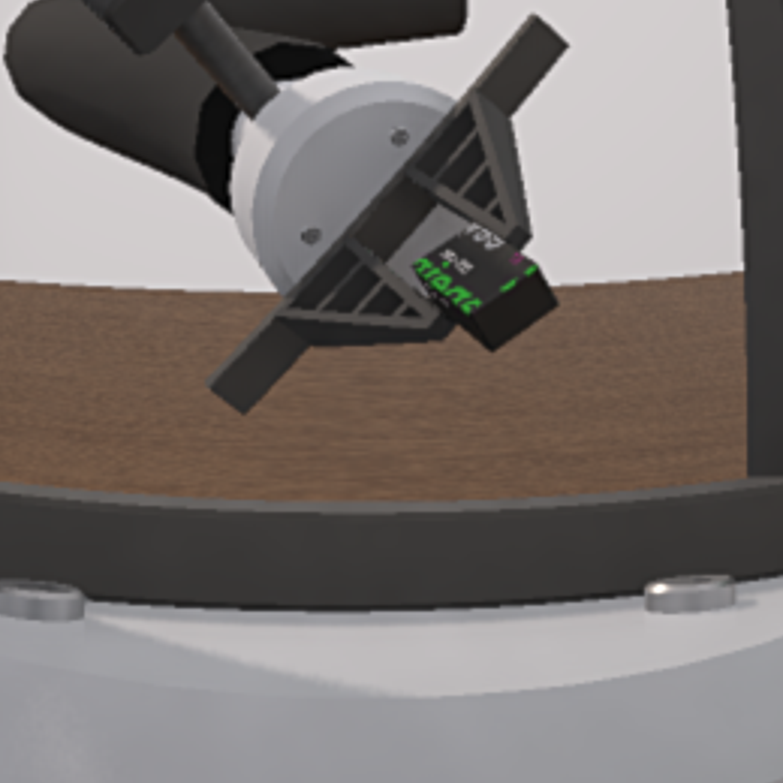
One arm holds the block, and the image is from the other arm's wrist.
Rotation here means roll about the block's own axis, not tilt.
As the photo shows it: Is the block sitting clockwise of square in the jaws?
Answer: yes
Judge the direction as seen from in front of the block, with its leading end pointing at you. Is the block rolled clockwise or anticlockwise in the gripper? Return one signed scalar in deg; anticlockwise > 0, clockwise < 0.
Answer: -17
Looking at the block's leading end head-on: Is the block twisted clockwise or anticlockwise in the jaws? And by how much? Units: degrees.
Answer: clockwise, 17°
